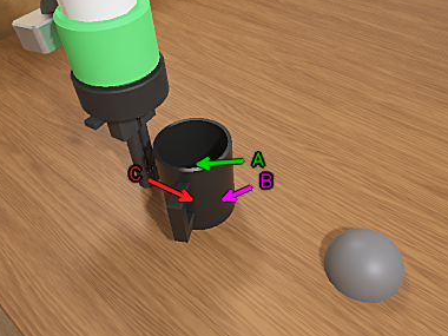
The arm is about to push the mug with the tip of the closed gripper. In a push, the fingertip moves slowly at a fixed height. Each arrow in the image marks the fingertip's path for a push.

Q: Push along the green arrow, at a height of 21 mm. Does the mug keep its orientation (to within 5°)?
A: No
